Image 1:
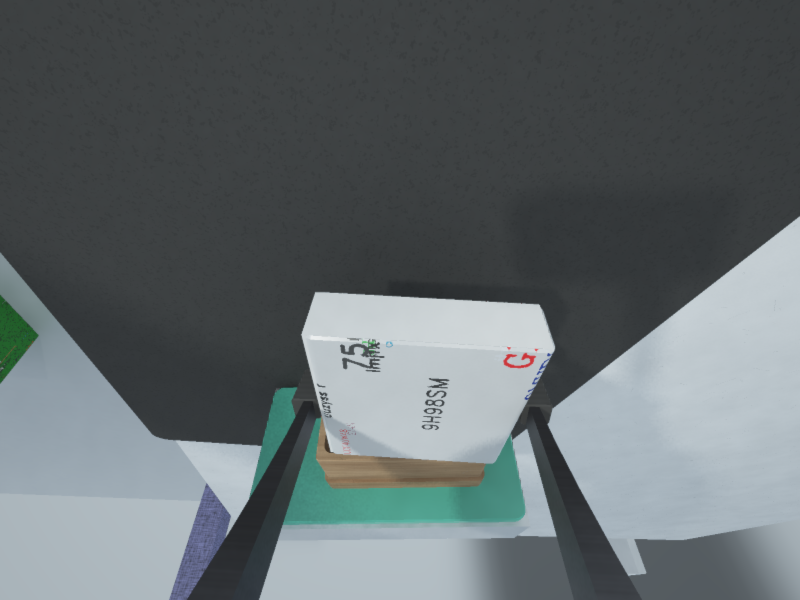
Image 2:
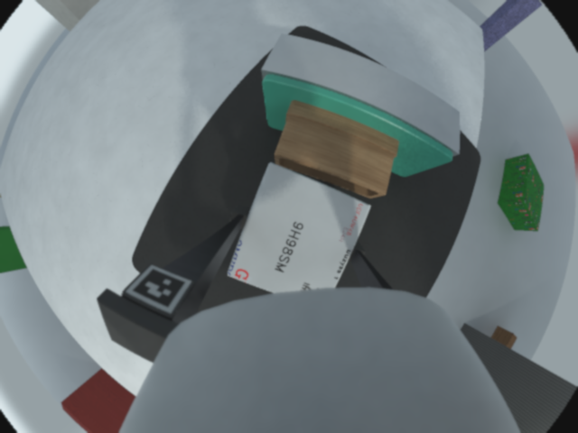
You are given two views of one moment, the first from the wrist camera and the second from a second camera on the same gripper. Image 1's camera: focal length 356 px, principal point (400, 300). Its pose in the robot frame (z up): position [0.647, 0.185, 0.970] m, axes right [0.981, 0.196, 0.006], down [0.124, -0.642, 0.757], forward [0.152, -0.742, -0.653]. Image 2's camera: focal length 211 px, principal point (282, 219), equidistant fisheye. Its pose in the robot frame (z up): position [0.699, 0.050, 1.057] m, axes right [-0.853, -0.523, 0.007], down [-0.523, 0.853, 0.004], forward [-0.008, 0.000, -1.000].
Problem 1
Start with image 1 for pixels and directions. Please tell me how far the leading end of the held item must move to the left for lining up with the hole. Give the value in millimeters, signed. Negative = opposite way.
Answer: 5.7

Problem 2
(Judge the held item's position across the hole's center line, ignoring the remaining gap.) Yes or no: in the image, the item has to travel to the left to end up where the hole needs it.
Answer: Yes

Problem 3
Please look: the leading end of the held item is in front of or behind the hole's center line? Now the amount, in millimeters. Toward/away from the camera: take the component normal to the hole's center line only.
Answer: in front, 7.8 mm

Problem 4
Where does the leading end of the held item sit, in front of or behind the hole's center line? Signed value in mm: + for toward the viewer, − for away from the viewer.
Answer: 7.8

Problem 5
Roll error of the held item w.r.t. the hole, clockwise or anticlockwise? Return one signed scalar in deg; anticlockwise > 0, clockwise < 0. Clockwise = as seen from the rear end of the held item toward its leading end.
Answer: -3.2

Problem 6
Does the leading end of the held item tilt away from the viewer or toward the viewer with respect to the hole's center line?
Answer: toward

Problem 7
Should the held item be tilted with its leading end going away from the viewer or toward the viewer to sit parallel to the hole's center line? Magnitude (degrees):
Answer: away, 5.2°

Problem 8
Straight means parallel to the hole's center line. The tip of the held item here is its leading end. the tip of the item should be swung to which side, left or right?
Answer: right

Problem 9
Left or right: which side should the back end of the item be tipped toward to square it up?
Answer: Left
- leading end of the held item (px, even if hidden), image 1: (413, 437)
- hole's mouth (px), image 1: (402, 429)
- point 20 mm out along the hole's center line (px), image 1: (401, 413)
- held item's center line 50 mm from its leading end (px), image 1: (421, 380)
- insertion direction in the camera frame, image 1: [0.03, 0.65, 0.76]
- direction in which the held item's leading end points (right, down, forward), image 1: [-0.03, 0.72, 0.69]
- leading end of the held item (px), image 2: (319, 184)
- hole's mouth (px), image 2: (328, 178)
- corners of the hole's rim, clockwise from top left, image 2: (279, 157), (380, 193), (368, 196), (279, 165)
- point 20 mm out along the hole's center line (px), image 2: (321, 202)
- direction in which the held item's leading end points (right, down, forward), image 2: [0.37, -0.92, -0.09]
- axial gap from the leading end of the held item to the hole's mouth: 8.9 mm
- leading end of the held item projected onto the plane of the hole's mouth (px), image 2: (323, 173)
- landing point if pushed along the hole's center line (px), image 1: (414, 443)

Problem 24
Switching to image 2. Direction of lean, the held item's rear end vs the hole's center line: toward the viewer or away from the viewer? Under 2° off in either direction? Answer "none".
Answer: away

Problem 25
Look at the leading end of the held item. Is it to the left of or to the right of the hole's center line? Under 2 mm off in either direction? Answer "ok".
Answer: left

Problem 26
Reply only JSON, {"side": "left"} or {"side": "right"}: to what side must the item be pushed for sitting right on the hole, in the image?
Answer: {"side": "right"}
